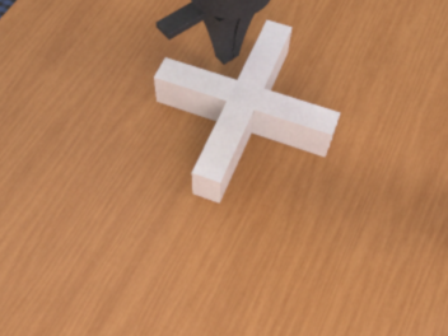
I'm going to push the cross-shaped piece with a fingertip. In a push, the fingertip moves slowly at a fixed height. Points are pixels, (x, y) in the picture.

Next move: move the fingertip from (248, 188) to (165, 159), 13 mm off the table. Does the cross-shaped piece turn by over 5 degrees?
Yes

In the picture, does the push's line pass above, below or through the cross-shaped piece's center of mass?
Below it

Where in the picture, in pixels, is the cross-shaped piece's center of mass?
(244, 106)

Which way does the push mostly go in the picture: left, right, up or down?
left
